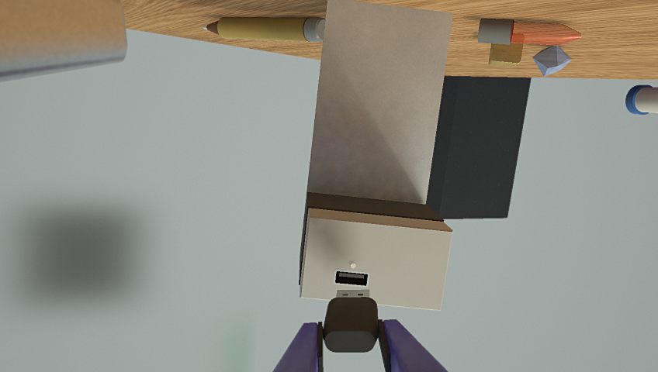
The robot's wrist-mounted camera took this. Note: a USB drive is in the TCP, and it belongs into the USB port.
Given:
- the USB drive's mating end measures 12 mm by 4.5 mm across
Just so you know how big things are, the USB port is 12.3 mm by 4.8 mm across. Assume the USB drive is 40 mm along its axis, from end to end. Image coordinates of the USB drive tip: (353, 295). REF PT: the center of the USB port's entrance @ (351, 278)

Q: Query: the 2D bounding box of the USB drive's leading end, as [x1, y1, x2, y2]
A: [336, 289, 370, 301]
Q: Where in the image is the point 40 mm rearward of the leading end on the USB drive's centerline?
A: (349, 341)
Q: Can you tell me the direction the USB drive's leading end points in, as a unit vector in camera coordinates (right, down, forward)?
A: [0.07, -0.13, 0.99]
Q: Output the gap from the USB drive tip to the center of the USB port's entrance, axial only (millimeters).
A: 10.2 mm
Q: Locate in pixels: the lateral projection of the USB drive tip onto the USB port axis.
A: (353, 287)
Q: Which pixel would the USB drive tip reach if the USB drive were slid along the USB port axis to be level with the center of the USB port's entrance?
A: (351, 285)
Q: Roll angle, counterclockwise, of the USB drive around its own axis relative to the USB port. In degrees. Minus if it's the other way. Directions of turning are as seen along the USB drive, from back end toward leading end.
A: 9
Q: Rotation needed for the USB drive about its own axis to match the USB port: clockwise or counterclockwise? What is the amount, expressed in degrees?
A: Clockwise, 9°
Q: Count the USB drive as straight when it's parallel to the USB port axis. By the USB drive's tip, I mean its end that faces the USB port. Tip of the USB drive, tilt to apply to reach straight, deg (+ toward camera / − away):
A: 3°
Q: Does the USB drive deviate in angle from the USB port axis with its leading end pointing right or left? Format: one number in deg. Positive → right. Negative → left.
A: 6
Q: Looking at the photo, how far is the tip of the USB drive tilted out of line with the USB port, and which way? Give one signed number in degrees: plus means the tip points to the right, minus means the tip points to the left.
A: 6°
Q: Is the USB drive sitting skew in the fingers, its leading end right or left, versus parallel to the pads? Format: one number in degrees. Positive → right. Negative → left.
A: 5
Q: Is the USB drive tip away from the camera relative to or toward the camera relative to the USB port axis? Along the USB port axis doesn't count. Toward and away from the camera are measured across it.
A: Away
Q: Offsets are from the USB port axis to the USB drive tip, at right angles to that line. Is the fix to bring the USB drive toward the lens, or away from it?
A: Toward the lens, 2.8 mm.
